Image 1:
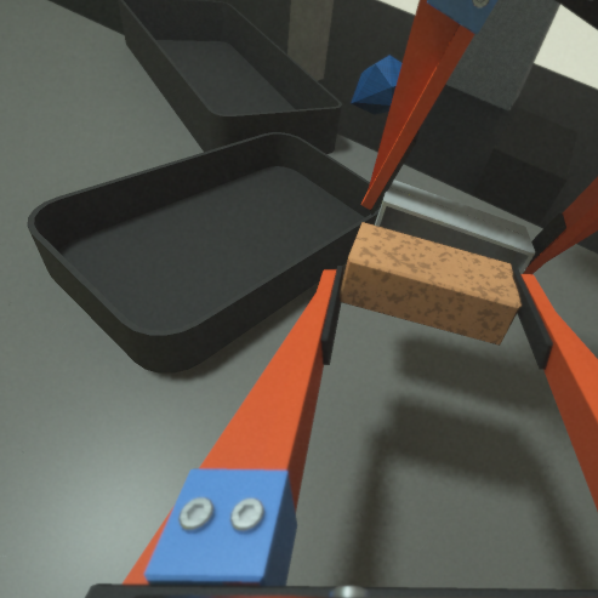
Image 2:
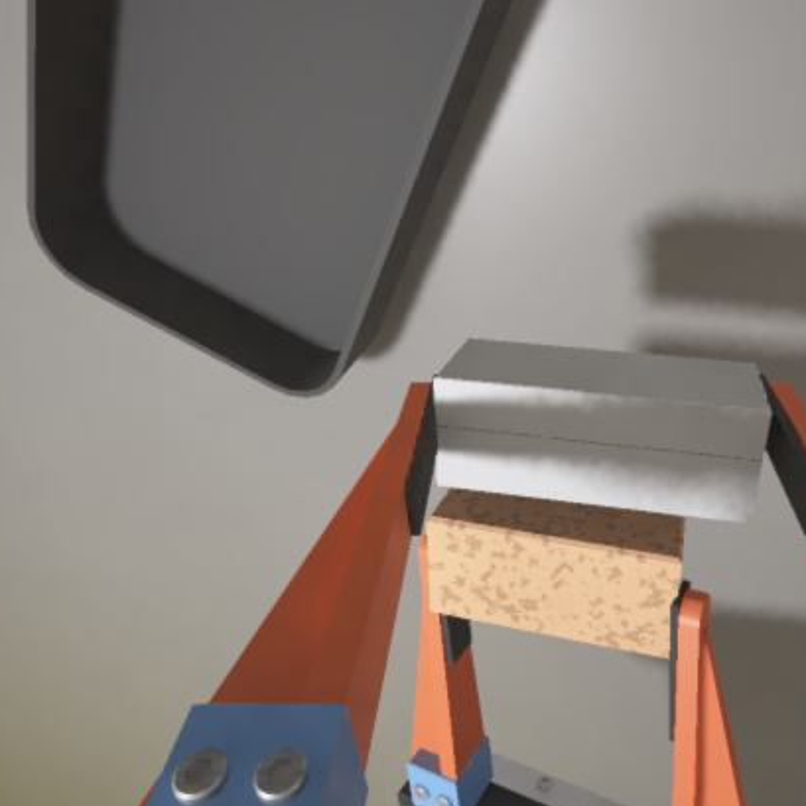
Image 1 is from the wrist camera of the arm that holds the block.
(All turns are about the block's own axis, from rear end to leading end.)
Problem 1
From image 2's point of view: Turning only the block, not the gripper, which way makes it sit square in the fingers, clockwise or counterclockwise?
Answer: Clockwise

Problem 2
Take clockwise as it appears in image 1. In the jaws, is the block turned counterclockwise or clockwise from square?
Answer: Clockwise

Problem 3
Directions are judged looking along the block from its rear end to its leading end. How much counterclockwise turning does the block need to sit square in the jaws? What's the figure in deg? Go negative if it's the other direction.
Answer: 13

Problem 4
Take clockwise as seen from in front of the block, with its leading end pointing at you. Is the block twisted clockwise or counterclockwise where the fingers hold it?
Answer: Counterclockwise
